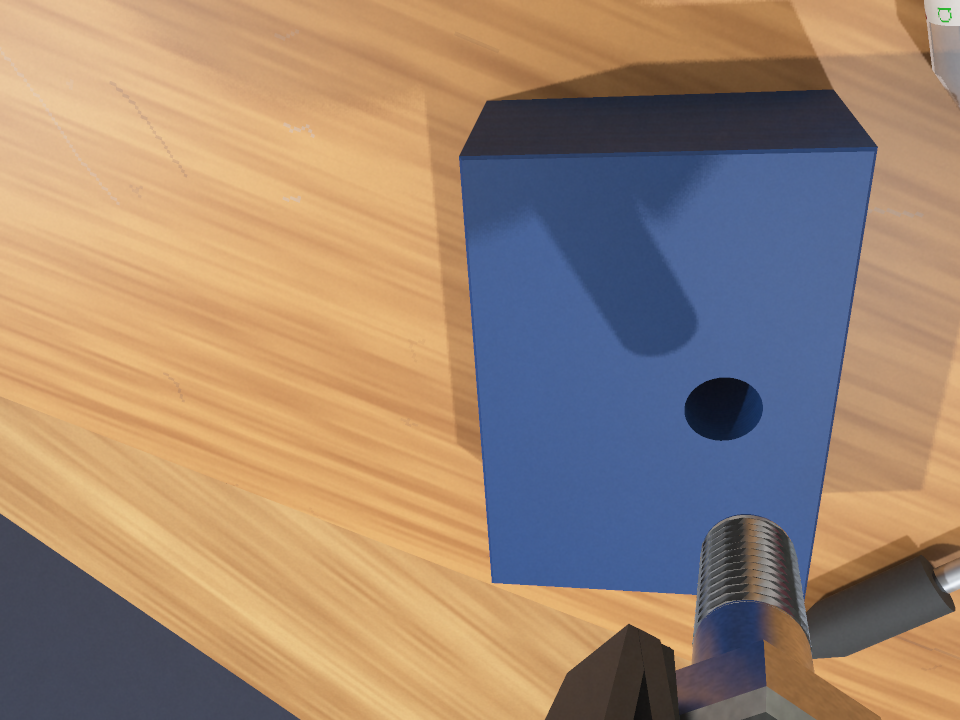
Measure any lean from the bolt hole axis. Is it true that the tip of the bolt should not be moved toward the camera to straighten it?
No

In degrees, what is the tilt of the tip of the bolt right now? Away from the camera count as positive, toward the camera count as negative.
+20°

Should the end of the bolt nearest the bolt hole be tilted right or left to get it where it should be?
left

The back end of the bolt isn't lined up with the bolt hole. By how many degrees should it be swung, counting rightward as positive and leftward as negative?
+3°
